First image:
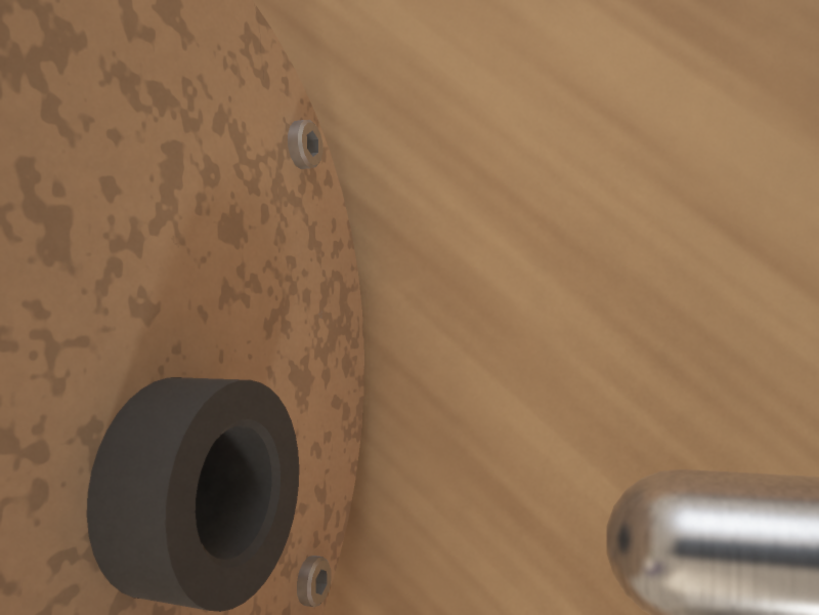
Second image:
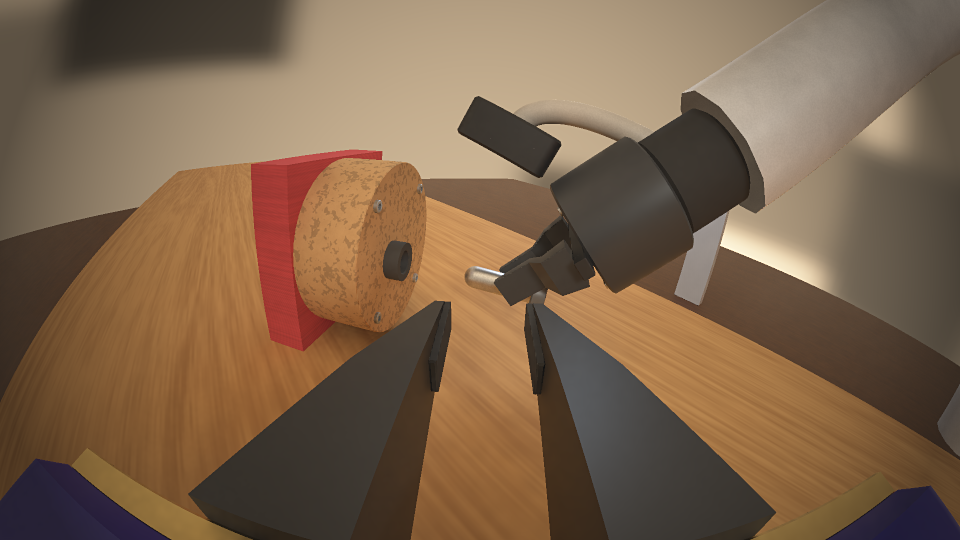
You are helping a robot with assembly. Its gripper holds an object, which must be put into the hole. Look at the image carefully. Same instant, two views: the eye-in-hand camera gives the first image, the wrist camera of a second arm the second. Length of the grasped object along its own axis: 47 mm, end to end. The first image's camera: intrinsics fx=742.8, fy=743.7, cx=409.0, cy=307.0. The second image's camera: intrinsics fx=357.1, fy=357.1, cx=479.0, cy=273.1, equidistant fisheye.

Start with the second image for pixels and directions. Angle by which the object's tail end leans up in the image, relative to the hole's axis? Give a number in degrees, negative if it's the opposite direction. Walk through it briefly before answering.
Tip at (464, 274)
30 mm back along its center line: (515, 288)
If it were straight, that would be at (516, 283)
The difference has a component of 4.7 px down in the image
At about 1.78 px/mm, that's 4.7 / 1.78 = 2.6 mm
Its tail end leans asin(2.6 / 30) = 5° that way, so its tip points up in the image
Answer: -5
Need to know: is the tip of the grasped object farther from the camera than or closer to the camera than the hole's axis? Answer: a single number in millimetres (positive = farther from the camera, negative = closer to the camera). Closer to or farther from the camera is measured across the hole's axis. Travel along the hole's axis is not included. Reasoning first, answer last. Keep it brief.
The second image: tip at (464, 274), hole at (405, 262)
The first image: tip at (606, 539), hole at (241, 492)
Let g be the gap along the axis, d the offset away from the second image's camera, and s the offset downward in the second image
s ≈ 0.9 mm
In the second image it looks 34.6 mm out along the axis: 0.94 g + 0.34 d = 34.6
In the first image it looks 0.9 mm across the axis (down is positive): -1.0 d + 0.1 s = 0.9
Solving: g = 37.1 mm, d = -0.8 mm
Answer: -0.8
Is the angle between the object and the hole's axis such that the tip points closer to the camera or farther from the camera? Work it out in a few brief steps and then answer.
If it were straight, the object would be seen about 80° from end-on
It's seen about 82° from end-on
Its tail end leans 82 - 80 = 2° farther from the camera, so its tip points closer to the camera
Answer: closer
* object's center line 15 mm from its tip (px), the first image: (799, 555)
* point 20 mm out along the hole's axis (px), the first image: (419, 510)
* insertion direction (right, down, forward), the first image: [-0.93, 0.01, 0.38]
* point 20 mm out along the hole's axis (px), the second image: (436, 267)
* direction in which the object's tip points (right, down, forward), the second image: [-0.96, -0.26, 0.11]
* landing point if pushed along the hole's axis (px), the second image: (404, 263)
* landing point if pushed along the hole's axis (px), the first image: (244, 501)
